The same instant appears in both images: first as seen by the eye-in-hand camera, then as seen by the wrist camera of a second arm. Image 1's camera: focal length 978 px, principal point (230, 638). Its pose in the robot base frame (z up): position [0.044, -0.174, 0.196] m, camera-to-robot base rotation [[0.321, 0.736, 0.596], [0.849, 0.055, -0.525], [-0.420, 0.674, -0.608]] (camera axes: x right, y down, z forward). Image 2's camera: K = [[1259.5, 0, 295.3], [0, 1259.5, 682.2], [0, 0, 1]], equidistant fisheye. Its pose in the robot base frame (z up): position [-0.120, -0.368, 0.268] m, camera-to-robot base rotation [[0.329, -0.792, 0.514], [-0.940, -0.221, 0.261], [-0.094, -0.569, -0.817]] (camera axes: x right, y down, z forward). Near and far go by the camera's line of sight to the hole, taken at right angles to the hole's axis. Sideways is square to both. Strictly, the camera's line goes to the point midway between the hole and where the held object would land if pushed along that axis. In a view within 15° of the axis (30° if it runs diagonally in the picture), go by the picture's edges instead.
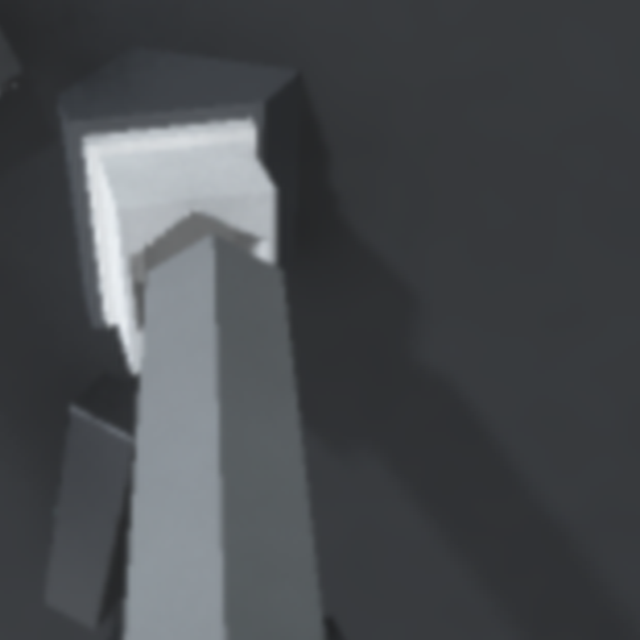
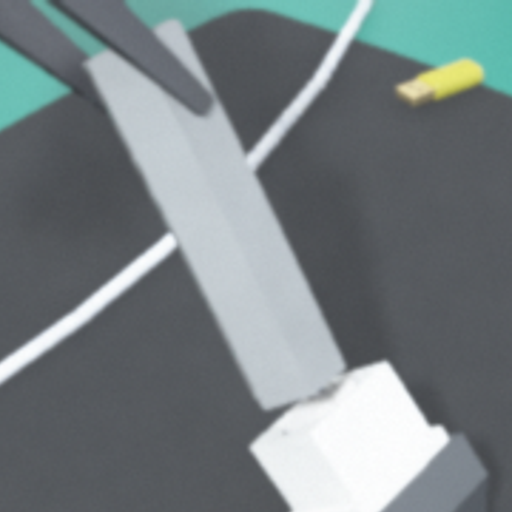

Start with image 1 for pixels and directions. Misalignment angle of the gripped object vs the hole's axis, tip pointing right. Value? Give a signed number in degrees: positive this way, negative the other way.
11
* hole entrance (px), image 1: (200, 286)
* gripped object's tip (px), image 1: (215, 306)
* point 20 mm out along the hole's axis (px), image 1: (224, 345)
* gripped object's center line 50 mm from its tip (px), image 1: (220, 497)
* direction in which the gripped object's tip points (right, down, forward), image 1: [-0.03, -0.76, 0.65]
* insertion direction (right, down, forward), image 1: [-0.22, -0.72, 0.66]
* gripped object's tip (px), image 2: (299, 381)
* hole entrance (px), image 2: (317, 404)
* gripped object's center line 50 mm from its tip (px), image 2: (214, 209)
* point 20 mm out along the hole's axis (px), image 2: (274, 340)
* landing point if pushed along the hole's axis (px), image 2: (314, 405)
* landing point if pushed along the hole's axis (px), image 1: (206, 286)
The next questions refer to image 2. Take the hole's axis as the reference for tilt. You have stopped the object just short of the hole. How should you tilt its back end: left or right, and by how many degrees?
Left, 8°
